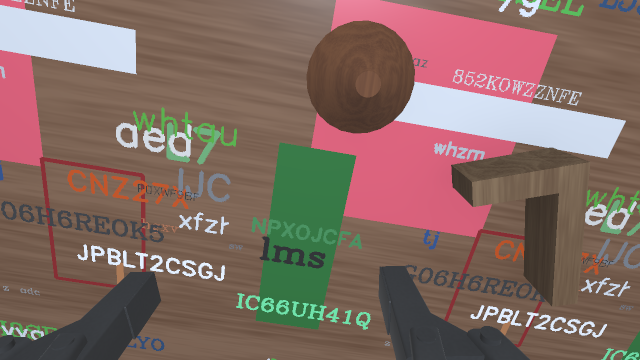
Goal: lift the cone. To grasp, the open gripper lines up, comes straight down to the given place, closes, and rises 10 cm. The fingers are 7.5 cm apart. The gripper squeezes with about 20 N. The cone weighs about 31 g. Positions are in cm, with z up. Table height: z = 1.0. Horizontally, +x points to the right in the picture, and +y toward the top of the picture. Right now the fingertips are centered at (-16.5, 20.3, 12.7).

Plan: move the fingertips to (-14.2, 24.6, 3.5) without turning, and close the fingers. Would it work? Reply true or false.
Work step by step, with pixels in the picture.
Open fingertips: (263, 114) and (398, 110)
Their height above the table: 2.5 cm
Way in: clear.
The fingers overlap it by 0.8 cm from their tips.
They only catch its edge, so the first finger pushes it aside.
Answer: false
